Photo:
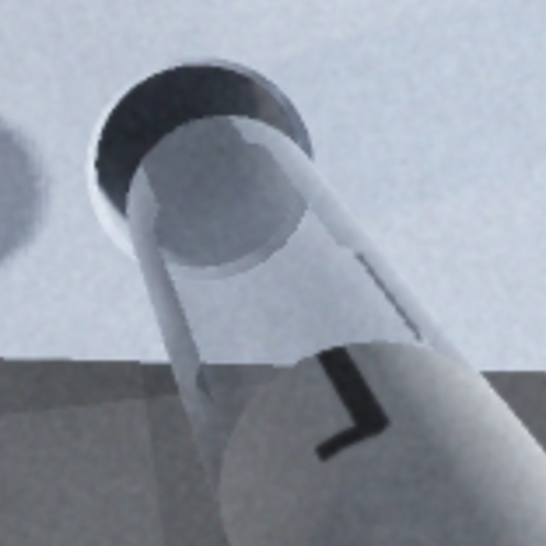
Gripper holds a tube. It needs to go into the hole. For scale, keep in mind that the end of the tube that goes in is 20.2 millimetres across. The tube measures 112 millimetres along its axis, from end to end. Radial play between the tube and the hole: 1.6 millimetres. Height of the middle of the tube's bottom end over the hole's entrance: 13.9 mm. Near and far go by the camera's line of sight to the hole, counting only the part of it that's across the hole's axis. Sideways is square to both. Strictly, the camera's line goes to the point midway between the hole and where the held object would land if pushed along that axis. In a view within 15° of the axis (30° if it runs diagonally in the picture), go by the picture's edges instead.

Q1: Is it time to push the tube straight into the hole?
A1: Yes. It's lined up and straight, so push it straight in.
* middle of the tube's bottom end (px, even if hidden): (224, 209)
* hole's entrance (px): (199, 169)
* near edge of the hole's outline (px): (148, 80)
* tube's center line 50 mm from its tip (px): (354, 452)
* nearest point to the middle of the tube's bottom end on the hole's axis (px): (224, 210)
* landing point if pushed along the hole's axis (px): (200, 168)
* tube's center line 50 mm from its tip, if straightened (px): (367, 453)
